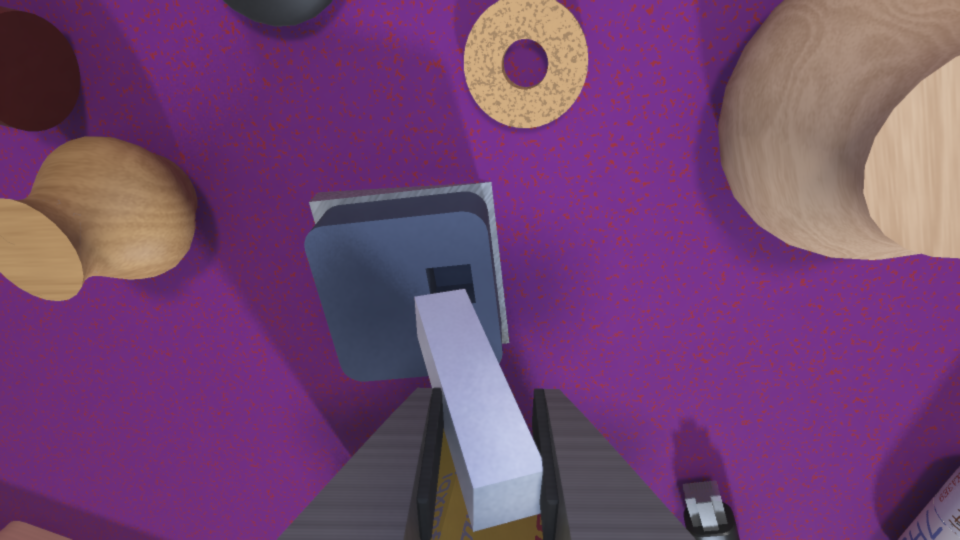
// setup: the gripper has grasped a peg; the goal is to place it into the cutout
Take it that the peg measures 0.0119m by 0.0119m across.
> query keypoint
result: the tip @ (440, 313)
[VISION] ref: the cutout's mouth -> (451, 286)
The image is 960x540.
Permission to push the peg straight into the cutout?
Not yet. Swing the peg's back end 18° to the left and 4° toward the viewer, pivoting on its tip. Twist it 7° anticlockwise, as seen from its back end. Move the peg 1.6 mm to the right and 4.9 mm away from the viewer. Then slide it straight in.

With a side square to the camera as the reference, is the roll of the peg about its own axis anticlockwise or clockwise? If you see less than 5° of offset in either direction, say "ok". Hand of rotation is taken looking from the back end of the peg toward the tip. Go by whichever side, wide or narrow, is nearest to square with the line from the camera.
clockwise
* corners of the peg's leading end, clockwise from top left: (414, 296), (464, 288), (465, 328), (417, 336)
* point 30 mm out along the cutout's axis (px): (442, 348)
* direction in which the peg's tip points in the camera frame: [-0.28, -0.55, 0.79]
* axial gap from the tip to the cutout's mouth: 22.7 mm
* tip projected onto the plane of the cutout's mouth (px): (447, 269)
